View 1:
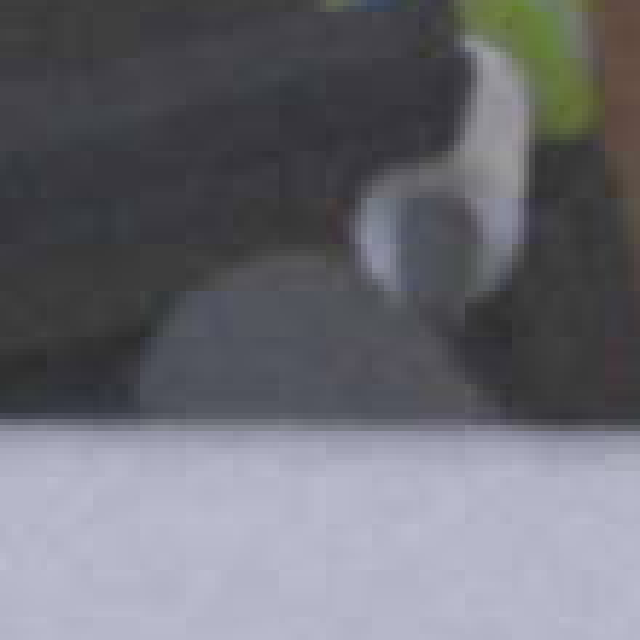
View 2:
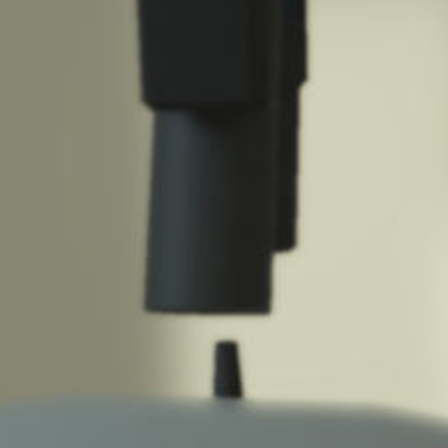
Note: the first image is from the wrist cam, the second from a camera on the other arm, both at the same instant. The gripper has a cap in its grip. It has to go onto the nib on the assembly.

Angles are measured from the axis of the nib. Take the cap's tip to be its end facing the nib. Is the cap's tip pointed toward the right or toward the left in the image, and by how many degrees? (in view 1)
Toward the left, 19°
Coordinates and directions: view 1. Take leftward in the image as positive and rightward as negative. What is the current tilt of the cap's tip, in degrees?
19°
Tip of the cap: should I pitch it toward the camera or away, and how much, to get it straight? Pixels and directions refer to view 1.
Toward, 5°
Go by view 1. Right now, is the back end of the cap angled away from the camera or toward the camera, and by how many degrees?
Toward the camera, 5 degrees
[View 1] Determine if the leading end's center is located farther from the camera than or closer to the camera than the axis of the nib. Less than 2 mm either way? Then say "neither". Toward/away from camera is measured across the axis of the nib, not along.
neither
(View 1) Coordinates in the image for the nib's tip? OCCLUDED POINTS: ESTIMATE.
(431, 332)
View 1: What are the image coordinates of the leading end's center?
(280, 390)
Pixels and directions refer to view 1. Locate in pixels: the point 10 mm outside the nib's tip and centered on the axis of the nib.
(423, 441)
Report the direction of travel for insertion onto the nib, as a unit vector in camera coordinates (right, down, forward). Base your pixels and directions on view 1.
[-0.06, -0.21, 0.98]
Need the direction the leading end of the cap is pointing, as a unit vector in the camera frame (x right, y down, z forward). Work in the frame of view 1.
[-0.38, -0.16, 0.91]
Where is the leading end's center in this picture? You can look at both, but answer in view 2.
(208, 314)
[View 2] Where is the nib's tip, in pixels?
(226, 343)
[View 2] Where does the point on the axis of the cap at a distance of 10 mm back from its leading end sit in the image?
(212, 203)
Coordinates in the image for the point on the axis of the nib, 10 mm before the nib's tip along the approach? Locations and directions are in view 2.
(222, 240)
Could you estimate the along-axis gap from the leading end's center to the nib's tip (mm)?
5
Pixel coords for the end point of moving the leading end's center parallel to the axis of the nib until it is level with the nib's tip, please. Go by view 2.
(209, 364)
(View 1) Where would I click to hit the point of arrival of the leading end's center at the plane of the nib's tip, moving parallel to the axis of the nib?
(289, 341)
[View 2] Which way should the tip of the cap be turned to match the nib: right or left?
Right
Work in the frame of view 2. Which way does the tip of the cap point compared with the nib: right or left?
Left
